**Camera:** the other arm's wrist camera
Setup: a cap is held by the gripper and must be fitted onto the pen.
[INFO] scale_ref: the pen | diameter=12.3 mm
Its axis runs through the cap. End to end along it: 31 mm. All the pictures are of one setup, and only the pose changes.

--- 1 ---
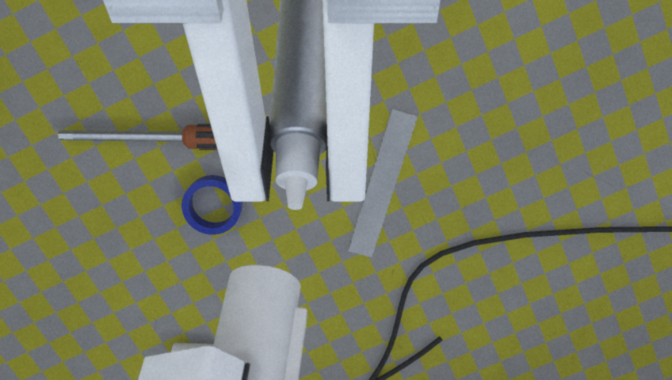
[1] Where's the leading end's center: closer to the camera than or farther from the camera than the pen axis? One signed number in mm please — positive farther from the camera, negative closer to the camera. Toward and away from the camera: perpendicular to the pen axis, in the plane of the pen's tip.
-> -8.2
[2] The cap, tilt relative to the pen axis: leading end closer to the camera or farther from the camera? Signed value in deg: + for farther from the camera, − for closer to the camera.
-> 6
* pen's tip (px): (295, 206)
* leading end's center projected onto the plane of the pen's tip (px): (272, 190)

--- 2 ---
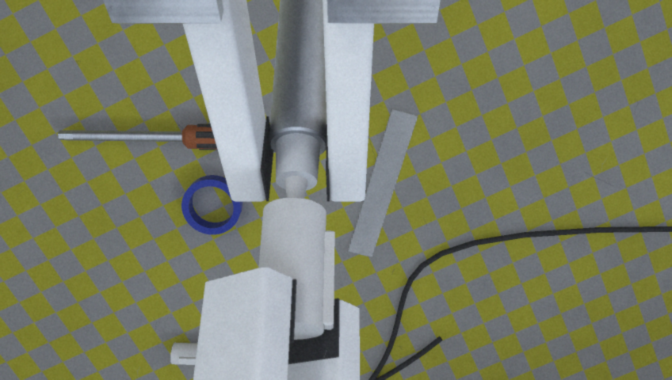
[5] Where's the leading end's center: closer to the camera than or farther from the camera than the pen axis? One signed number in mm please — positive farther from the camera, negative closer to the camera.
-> 0.0
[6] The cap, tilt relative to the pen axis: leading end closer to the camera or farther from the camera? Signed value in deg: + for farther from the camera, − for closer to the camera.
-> 0
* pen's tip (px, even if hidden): (295, 206)
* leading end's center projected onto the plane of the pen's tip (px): (295, 206)
